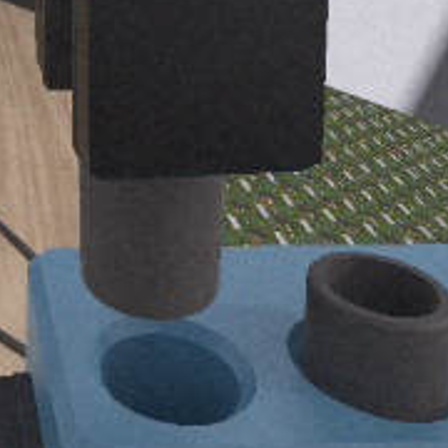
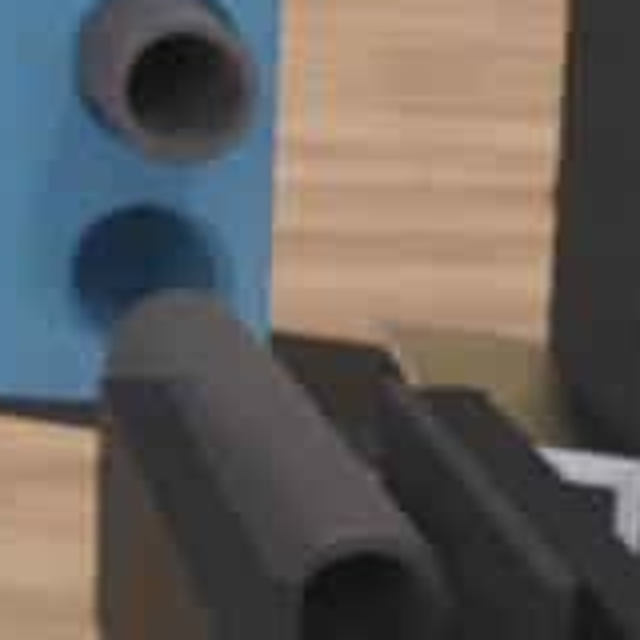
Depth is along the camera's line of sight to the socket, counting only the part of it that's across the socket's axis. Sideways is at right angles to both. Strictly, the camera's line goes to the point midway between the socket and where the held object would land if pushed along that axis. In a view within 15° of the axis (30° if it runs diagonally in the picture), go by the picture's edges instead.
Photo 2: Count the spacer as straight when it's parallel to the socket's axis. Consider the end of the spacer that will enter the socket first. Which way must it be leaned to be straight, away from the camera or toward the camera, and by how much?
Away from the camera, 5.8°

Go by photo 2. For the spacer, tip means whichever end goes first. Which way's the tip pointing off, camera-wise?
Toward the camera.

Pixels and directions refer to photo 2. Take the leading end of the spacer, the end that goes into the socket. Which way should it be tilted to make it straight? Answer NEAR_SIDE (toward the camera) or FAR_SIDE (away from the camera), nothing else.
FAR_SIDE

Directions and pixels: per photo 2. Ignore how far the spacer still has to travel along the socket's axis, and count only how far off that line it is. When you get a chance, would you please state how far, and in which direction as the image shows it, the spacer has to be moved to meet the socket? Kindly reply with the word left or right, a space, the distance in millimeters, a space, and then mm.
right 1.3 mm

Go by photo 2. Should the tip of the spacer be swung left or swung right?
It should be swung right.

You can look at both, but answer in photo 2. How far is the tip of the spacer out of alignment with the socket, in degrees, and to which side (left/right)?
3.0 degrees, left

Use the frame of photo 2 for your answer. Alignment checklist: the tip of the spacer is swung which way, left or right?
left

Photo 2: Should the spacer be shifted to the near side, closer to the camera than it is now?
Yes

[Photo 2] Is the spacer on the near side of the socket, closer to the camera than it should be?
No
